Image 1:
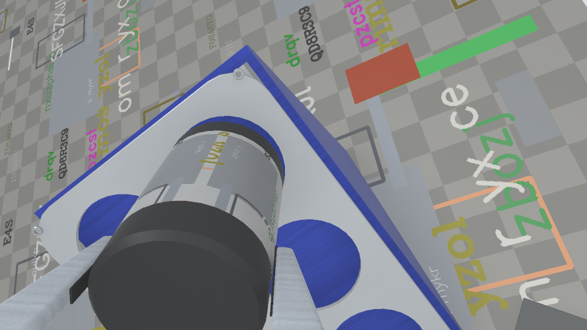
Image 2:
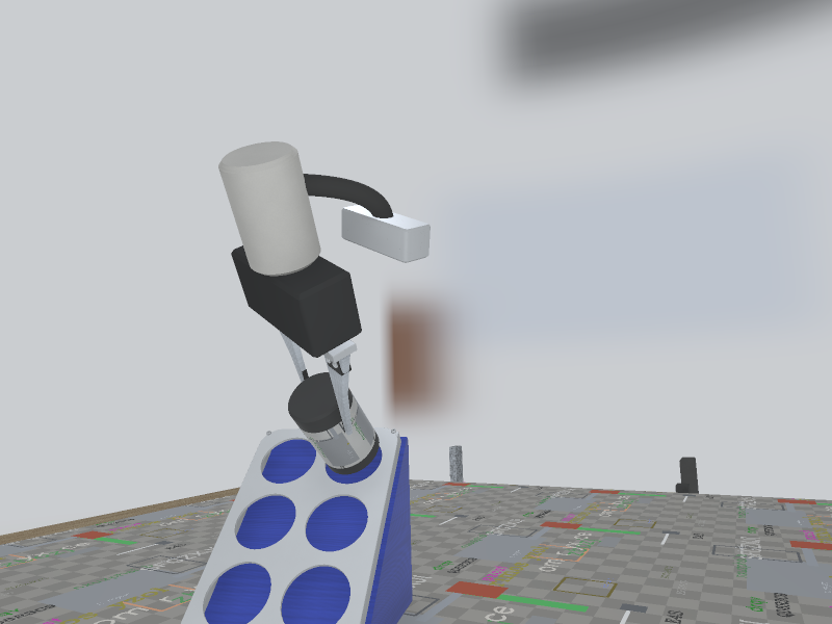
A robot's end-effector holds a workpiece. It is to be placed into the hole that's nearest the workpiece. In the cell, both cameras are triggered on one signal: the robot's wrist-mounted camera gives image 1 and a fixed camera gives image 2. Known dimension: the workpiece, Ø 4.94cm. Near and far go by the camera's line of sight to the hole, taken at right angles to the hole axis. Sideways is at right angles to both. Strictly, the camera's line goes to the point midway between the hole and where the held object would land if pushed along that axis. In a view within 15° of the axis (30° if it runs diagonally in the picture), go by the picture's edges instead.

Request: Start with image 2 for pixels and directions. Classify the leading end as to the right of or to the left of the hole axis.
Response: right
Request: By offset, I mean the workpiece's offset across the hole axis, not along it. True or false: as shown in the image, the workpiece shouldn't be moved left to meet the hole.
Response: False
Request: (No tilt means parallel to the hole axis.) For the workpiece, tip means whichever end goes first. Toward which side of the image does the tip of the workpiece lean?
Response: Right
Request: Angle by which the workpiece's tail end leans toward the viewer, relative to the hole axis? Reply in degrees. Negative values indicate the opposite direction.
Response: 2
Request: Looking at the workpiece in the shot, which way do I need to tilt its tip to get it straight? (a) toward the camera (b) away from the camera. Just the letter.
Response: a
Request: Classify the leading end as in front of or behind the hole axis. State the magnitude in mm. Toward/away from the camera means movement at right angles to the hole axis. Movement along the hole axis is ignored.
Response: behind, 0.4 mm
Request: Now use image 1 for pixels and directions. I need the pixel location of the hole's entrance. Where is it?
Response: (228, 171)
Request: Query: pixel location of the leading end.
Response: (226, 173)
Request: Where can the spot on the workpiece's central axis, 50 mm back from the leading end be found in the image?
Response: (199, 245)
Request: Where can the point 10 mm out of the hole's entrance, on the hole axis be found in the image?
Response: (225, 178)
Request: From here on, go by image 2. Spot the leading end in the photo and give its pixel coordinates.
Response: (353, 450)
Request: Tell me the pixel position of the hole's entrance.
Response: (353, 459)
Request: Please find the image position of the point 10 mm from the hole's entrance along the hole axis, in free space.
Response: (350, 451)
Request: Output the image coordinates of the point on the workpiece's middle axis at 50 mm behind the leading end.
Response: (330, 416)
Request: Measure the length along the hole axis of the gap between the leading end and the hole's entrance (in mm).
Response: 10.0 mm
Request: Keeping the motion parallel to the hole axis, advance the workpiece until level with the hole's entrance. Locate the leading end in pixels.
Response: (356, 457)
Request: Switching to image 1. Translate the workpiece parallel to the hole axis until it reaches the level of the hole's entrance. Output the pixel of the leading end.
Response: (230, 166)
